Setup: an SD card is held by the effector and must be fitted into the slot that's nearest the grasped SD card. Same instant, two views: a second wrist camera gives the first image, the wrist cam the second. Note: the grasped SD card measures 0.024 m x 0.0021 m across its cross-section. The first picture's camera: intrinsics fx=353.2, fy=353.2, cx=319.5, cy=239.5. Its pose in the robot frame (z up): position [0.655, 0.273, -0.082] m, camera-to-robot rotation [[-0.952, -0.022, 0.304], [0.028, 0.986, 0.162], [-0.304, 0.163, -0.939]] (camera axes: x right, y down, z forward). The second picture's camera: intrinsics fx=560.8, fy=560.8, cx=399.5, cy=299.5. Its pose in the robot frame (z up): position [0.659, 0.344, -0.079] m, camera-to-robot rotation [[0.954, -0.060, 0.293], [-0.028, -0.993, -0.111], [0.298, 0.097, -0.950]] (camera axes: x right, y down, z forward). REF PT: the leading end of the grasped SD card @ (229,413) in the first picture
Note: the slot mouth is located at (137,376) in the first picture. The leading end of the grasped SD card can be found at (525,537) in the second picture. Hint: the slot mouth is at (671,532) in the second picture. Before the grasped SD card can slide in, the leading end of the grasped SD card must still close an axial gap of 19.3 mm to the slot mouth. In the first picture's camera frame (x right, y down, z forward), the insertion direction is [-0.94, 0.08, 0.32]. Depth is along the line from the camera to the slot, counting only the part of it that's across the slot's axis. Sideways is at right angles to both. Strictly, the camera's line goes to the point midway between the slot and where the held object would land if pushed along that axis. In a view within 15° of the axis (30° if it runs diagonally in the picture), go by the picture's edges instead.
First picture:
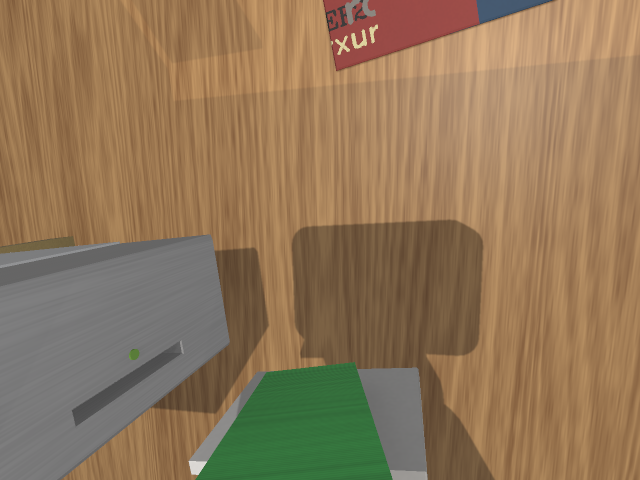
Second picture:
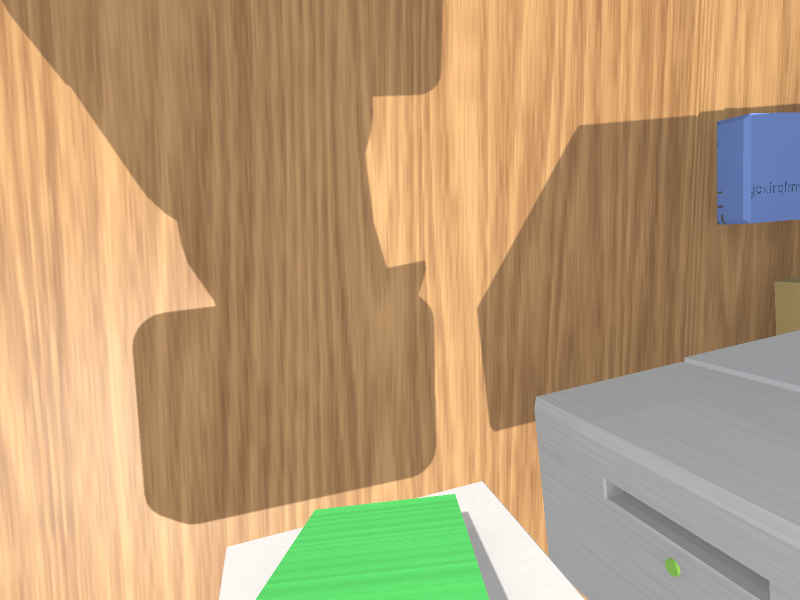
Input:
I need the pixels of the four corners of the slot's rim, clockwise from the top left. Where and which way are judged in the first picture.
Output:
(73,410), (180,341), (182,353), (77,426)

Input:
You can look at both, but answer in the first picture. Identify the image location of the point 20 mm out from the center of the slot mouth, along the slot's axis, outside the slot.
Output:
(229,381)

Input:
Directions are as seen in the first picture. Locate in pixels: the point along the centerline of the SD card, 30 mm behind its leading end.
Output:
(408,414)

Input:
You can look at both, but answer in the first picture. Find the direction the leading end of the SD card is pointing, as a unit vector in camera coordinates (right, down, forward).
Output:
[-0.96, 0.11, 0.25]

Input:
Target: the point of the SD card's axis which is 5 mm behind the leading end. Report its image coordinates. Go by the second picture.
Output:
(482,549)

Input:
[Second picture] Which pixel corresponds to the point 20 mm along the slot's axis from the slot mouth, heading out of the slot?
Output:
(522,583)

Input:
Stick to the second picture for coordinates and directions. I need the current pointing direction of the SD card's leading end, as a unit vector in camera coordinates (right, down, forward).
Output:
[0.96, -0.18, 0.20]

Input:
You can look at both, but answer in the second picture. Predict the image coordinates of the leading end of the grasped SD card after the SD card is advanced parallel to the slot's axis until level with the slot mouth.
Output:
(672,490)

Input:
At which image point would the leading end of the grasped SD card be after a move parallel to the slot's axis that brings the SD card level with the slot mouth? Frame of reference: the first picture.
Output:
(141,405)

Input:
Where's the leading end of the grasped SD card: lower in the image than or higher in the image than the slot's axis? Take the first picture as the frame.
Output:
lower

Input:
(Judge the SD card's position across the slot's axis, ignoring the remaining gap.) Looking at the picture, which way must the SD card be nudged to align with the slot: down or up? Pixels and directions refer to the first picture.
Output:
Up

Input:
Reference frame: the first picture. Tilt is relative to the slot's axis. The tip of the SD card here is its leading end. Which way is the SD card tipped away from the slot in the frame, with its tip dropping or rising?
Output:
dropping

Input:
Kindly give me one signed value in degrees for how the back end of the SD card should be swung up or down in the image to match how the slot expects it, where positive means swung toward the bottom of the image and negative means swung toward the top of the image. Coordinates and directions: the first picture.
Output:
+4°

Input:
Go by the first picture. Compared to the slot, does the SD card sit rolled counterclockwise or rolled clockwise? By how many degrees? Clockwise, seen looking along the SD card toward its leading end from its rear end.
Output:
0°

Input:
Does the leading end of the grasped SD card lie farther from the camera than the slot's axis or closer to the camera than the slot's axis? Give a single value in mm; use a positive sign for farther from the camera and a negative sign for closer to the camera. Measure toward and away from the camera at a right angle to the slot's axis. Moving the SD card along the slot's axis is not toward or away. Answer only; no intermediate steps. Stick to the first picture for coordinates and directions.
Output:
2.7

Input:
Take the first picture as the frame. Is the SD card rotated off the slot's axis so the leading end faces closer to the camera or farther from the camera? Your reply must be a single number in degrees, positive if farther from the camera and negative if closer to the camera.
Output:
-3

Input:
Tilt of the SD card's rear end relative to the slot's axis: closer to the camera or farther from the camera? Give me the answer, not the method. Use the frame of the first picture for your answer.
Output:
farther

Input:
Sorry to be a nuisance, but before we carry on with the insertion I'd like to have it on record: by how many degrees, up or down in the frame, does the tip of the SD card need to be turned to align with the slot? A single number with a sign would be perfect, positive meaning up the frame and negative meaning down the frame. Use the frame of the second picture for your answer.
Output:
+2°

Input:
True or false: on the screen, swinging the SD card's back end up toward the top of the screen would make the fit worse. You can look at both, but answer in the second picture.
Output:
True
